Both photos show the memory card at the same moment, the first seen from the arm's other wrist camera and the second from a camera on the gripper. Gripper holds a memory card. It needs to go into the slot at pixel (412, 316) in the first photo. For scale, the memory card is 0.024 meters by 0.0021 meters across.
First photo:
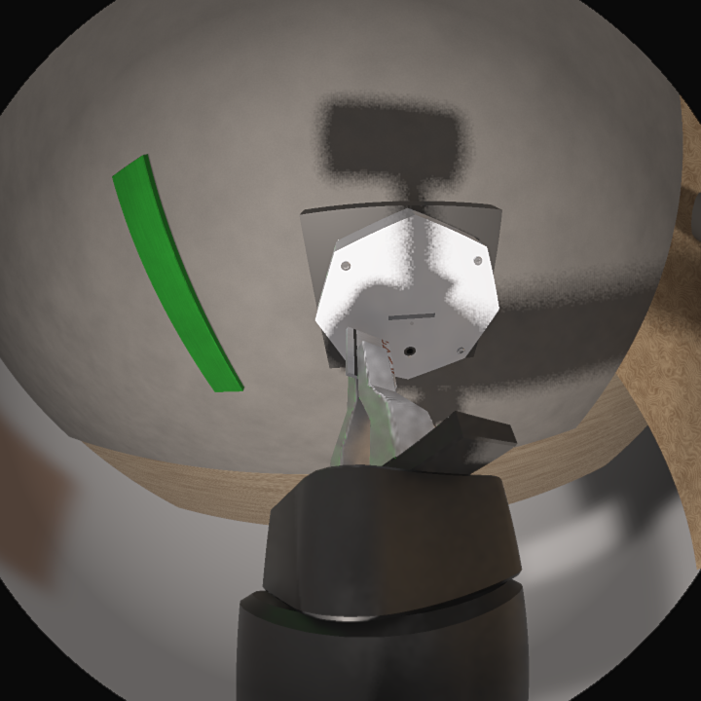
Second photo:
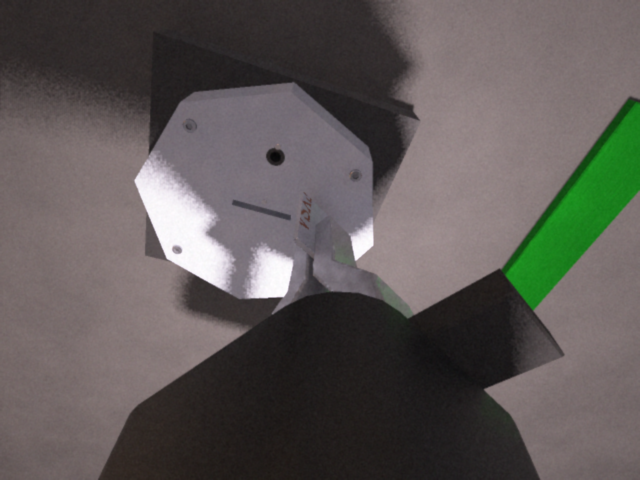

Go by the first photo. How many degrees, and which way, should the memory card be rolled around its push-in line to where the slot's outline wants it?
31° counterclockwise.
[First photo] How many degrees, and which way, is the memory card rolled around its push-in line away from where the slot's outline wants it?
31° clockwise.
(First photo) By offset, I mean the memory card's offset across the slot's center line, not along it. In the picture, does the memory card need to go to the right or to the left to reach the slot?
It needs to go to the right.
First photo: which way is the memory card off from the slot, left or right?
left
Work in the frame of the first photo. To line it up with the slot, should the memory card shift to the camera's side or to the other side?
the camera's side
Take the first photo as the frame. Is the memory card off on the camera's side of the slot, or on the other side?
the other side
